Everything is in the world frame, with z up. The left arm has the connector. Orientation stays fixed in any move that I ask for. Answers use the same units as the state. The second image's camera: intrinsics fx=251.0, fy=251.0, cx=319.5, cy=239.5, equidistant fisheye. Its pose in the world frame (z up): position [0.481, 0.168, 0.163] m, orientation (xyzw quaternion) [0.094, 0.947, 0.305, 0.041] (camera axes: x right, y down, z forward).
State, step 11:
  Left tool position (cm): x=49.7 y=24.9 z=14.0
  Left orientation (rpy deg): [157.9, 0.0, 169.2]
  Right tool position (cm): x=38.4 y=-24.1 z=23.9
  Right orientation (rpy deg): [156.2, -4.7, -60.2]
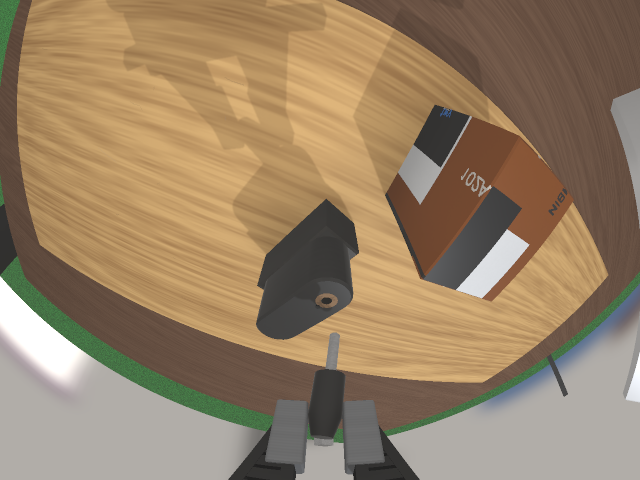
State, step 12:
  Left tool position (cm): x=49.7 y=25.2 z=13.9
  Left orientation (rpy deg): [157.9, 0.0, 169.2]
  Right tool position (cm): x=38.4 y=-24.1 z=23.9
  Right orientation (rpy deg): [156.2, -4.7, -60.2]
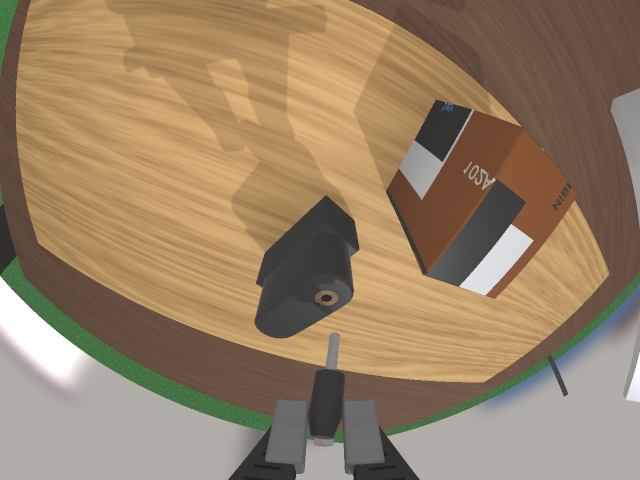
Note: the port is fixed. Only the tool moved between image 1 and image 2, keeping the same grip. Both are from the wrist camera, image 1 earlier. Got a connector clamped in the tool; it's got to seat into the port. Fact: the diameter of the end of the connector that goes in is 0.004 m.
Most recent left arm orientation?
[157.9, 0.0, 169.2]
